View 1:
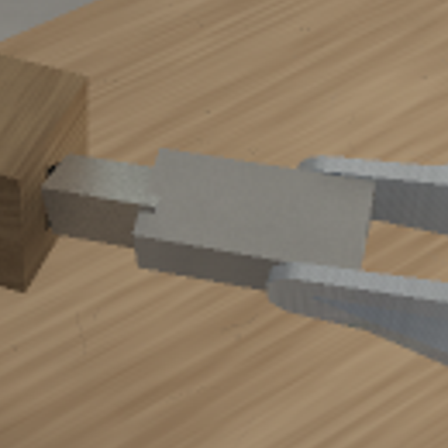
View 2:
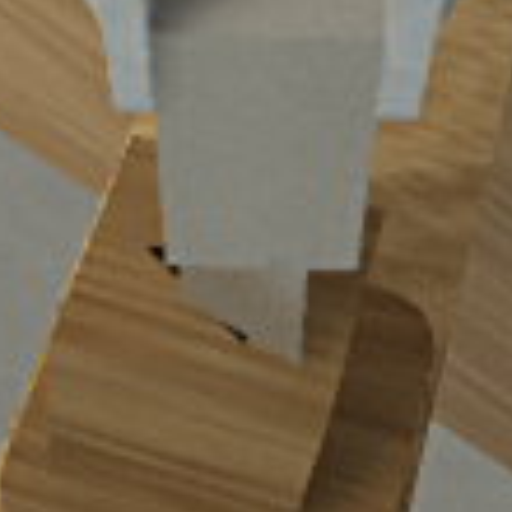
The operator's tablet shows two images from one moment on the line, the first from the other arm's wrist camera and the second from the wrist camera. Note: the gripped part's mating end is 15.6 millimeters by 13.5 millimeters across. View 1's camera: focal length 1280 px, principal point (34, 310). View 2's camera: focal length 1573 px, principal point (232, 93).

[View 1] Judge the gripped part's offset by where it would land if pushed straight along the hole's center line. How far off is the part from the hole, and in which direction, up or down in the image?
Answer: 1.3 mm down

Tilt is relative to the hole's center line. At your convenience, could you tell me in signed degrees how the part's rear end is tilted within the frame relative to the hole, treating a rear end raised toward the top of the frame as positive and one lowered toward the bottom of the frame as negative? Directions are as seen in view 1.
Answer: +6°

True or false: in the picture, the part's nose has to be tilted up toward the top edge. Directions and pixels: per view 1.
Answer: True

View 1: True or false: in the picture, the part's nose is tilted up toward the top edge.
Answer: False

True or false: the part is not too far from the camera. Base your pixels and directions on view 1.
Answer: True

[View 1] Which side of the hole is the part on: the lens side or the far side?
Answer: the lens side

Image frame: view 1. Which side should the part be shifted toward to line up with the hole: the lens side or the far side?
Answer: the far side
